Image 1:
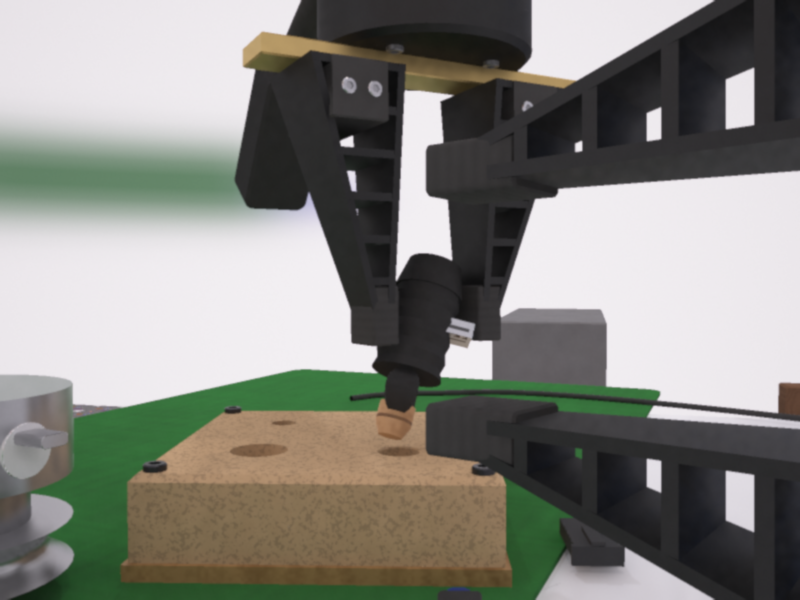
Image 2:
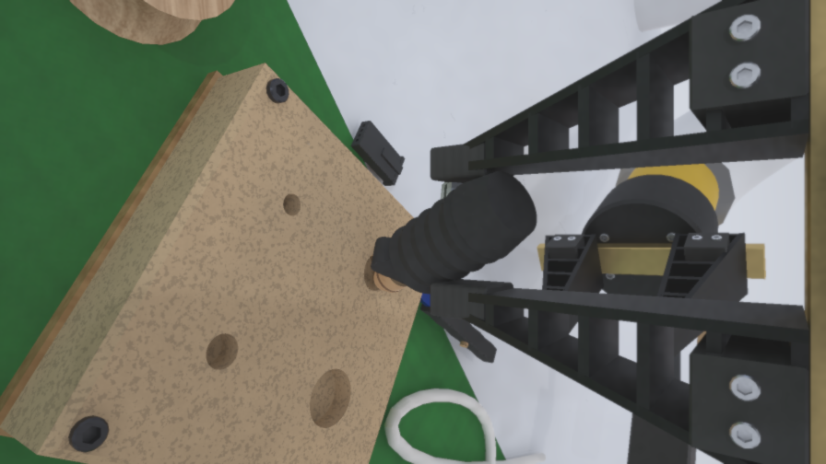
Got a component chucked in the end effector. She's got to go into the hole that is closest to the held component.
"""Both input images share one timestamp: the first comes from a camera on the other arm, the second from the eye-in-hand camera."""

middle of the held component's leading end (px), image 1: (389, 436)
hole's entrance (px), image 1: (399, 451)
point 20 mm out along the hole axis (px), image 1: (399, 384)
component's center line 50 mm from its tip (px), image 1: (429, 287)
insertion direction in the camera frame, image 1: [0.00, 1.00, 0.04]
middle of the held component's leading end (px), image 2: (383, 280)
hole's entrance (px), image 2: (376, 272)
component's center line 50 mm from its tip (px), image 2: (490, 215)
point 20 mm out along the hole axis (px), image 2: (425, 275)
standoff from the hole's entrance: 4 mm
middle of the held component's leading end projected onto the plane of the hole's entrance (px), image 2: (373, 279)
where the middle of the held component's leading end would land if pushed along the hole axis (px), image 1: (389, 450)

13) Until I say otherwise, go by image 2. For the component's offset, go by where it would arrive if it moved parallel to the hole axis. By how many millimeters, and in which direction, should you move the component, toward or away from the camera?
2 mm away from the camera

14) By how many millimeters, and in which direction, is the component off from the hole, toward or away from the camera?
2 mm toward the camera

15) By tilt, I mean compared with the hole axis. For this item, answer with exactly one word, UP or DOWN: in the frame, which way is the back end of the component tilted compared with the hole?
UP

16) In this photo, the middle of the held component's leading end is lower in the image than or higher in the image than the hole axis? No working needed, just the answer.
lower

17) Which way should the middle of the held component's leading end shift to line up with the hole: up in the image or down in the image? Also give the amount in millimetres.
up, 2 mm

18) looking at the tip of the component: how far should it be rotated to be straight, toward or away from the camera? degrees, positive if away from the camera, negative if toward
-16°

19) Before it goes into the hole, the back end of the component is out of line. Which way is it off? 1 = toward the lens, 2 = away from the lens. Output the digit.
1
